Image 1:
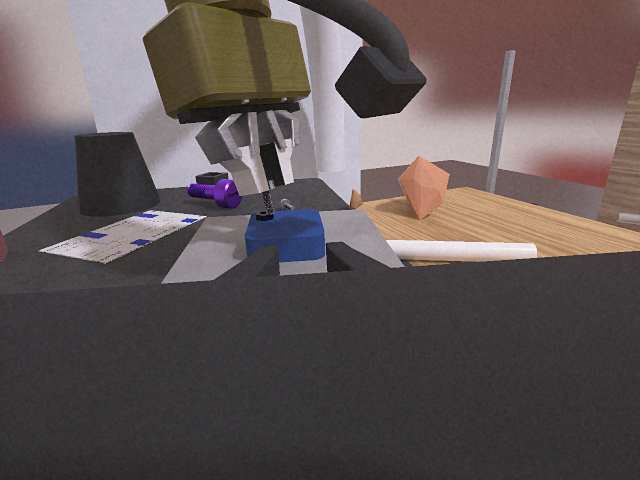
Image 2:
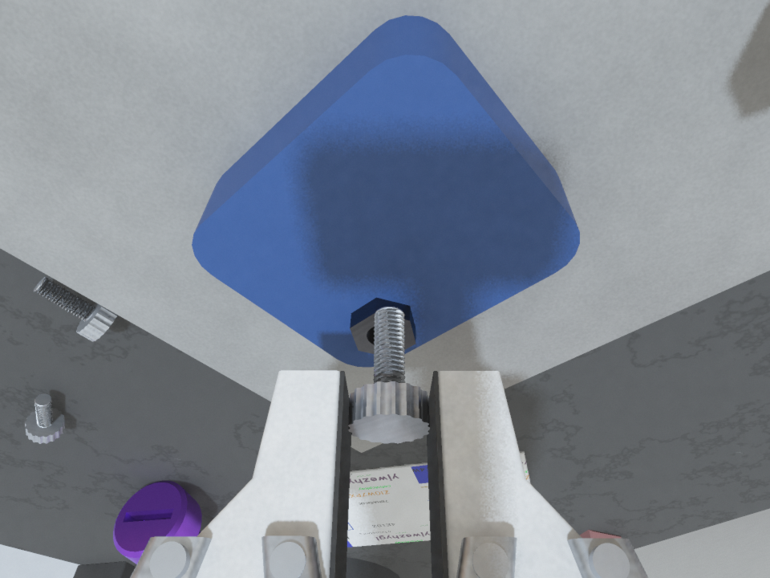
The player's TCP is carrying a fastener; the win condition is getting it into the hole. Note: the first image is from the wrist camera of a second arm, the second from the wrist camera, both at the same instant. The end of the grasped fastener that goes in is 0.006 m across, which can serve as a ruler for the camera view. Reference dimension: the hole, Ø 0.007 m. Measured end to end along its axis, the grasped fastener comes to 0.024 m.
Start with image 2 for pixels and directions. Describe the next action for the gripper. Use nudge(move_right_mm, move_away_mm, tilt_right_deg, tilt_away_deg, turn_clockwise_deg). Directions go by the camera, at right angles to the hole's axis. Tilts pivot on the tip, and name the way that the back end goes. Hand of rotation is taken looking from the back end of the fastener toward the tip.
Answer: nudge(-1.1, 7.5, -1, -11, 0)

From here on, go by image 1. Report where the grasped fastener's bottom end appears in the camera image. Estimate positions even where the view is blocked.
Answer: [270, 213]

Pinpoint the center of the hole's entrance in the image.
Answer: [264, 212]

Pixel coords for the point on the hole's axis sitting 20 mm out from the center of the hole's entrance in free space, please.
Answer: [262, 186]

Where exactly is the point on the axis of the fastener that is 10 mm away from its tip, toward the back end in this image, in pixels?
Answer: [267, 200]

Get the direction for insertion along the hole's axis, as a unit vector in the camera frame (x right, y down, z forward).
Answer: [0.02, 0.93, 0.36]

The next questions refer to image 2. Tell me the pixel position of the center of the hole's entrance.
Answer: [383, 336]

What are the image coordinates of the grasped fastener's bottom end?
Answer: [389, 314]

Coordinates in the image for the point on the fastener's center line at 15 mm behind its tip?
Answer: [389, 383]

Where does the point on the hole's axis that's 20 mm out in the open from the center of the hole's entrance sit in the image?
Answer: [380, 419]

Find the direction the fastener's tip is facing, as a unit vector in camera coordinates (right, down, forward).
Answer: [0.01, -0.82, 0.57]

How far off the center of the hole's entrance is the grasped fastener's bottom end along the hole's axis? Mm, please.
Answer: 1 mm

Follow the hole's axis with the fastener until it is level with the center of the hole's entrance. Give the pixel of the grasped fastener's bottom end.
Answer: [389, 311]

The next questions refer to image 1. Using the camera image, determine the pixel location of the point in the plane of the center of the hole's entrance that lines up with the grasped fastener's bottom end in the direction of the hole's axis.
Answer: [270, 214]

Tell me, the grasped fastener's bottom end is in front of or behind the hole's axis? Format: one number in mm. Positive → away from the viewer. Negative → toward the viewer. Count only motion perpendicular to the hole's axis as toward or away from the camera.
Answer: -6
